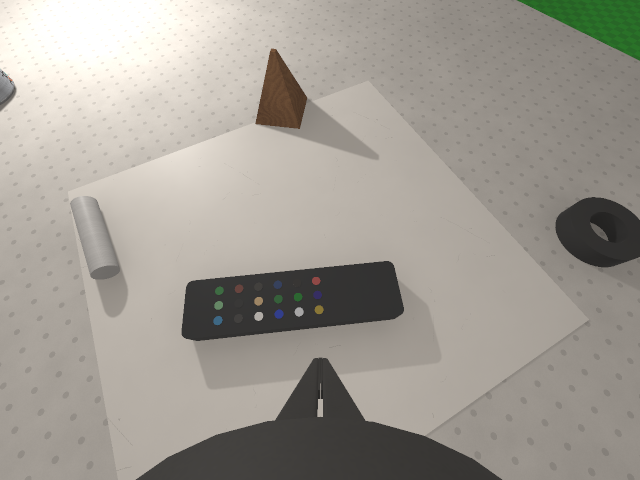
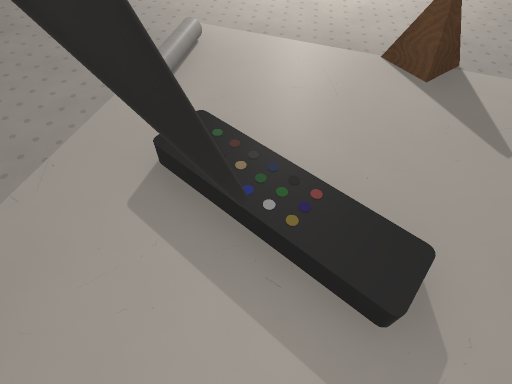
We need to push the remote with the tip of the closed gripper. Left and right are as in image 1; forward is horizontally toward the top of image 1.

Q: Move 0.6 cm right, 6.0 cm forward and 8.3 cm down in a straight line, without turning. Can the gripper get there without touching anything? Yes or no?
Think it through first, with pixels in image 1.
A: Path of the gripper's tip: [320, 361] to [327, 291]
Height above the table: 7.5 cm to -0.8 cm
After 7.0 cm, a finger hits the remote at [324, 309].
Answer: No
